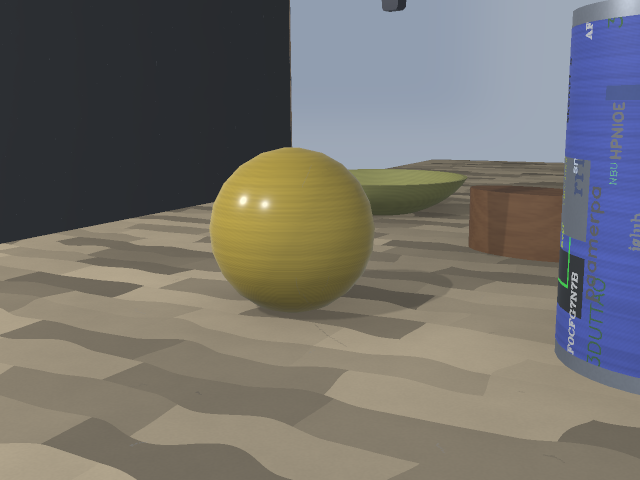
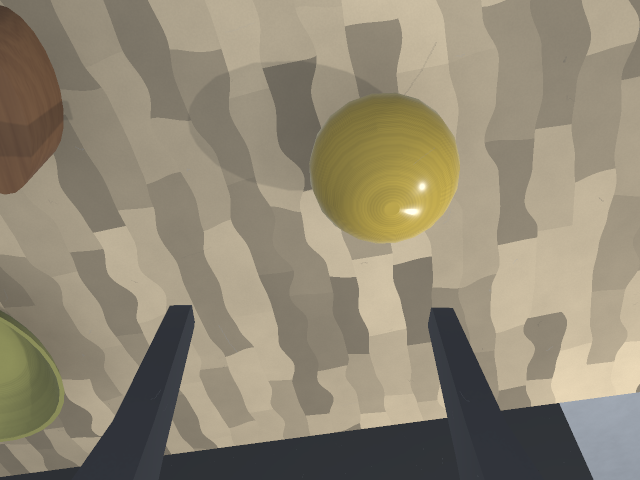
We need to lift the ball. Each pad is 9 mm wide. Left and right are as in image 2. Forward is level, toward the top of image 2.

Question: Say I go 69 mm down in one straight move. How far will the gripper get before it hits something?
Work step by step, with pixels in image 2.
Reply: Path of the gripper's tip: (311, 314) to (313, 197)
Height above the table: 125 mm to 55 mm
After 60 mm, a finger hits the ball at (403, 208).
Answer: About 60 mm
